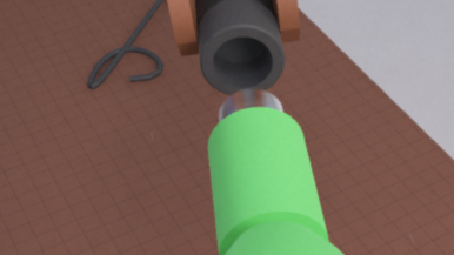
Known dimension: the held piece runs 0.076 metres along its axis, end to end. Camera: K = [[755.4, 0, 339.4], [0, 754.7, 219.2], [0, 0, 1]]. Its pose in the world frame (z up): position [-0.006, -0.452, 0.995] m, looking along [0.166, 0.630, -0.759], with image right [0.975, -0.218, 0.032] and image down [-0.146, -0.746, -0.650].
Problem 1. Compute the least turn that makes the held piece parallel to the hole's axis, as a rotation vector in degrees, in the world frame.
[0, 0, -1]

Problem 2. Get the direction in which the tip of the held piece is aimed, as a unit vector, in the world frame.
[0.03, 1.00, -0.07]

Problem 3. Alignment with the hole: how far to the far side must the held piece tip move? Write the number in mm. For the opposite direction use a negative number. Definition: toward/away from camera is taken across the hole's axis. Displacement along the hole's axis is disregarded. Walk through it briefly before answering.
Tip at (250, 113), hole at (243, 63)
Gap along the axis ≈ 17.0 mm
Pushed straight in, it lands at (242, 55)
Its miss has a component of 7.7 px to the near side
Scale that way ≈ 4.84 px/mm
Offset = 7.7 / 4.84 = 1.6 mm
So: 1.6

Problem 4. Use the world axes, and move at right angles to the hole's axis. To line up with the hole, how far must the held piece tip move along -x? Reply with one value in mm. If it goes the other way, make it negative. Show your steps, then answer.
Move right ≈ 0.0 mm, along [1.00, -0.04, 0.05]
Move to the far side ≈ 1.6 mm, along [0.05, -0.08, -1.00]
x: 0.0 × 1.0 + 1.6 × 0.05 = 0.1 mm
So: -0.1
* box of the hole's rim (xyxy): [212, 36, 272, 87]
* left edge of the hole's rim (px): (213, 66)
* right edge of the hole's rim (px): (272, 59)
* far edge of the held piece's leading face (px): (254, 137)
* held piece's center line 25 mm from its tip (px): (269, 222)
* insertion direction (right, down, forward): [-0.17, -0.70, 0.69]
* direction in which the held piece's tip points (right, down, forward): [-0.19, -0.70, 0.69]
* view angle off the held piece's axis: 37°
